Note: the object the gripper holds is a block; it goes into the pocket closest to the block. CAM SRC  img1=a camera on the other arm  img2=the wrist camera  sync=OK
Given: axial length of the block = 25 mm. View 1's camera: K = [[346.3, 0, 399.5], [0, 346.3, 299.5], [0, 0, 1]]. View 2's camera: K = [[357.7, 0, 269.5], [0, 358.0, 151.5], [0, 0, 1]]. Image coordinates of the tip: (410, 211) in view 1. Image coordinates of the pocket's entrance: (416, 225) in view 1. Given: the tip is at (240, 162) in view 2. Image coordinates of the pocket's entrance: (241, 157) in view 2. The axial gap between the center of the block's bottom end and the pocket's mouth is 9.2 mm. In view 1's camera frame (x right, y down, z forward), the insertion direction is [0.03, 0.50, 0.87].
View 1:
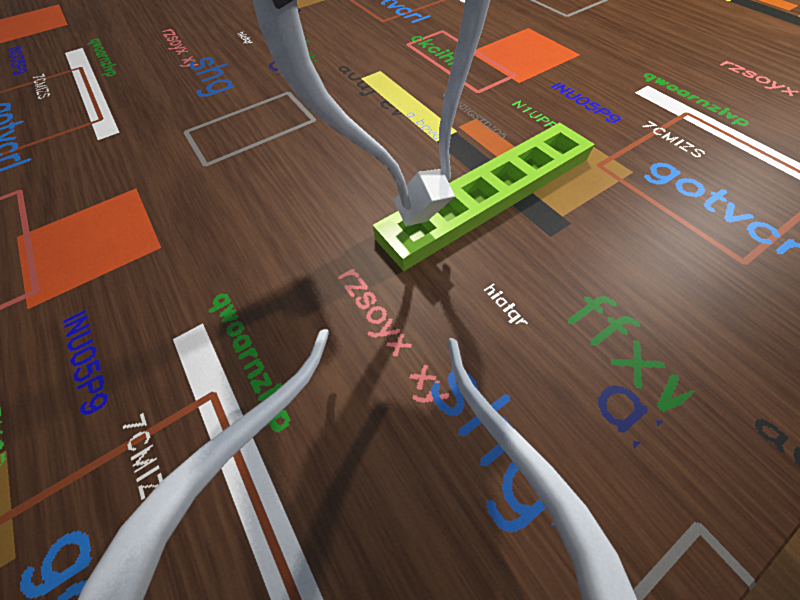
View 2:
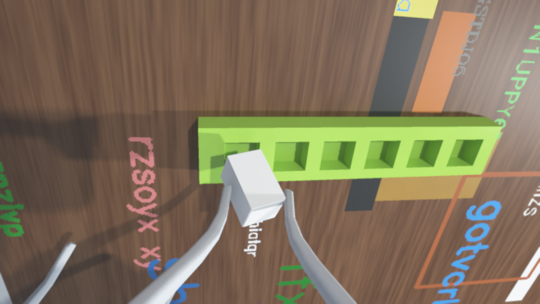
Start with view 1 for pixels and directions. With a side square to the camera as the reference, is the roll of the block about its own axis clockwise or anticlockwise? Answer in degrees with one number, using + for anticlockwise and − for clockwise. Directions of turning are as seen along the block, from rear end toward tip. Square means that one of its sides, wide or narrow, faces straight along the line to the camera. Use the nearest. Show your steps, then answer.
Across its tip, its midline runs from (404, 198) to (416, 224)
Square to the camera, that would run from (400, 200) to (420, 221)
So it's rolled about 25° clockwise
So: -25
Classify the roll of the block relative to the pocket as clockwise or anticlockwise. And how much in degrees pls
5° clockwise
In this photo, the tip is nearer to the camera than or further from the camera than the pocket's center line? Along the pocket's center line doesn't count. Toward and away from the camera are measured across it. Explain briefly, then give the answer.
View 1: tip at (410, 211), pocket at (416, 225)
View 2: tip at (240, 162), pocket at (241, 157)
Let g be the gap along the axis, d the offset away from view 1's camera, and s the offset to the right in view 1
s ≈ -3.5 mm
In view 1 it looks 7.3 mm out along the axis: 0.67 g + 0.74 d + 0.01 s = 7.3
In view 2 it looks 1.7 mm out along the axis: 0.52 g - 0.56 d + 0.64 s = 1.7
Solving: g = 9.2 mm, d = 1.5 mm
So: Further
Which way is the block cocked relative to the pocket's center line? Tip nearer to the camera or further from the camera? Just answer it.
Further
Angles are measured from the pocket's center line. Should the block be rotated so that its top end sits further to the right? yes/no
no
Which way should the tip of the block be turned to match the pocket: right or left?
Right
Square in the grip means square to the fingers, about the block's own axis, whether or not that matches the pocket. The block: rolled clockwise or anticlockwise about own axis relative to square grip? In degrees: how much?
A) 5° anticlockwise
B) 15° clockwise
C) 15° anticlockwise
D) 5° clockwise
B
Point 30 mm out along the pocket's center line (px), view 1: (417, 181)
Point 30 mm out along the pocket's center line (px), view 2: (249, 198)
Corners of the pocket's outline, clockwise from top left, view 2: (224, 142), (260, 142), (258, 172), (223, 173)
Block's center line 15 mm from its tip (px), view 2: (253, 192)
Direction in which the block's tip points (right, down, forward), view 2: [-0.41, -0.79, 0.46]
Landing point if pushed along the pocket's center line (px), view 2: (237, 151)
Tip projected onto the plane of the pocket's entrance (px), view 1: (410, 223)
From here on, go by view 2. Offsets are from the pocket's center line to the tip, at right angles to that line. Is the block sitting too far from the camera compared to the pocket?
No
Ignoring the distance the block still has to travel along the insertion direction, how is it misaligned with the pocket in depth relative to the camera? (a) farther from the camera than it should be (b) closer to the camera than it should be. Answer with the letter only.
b
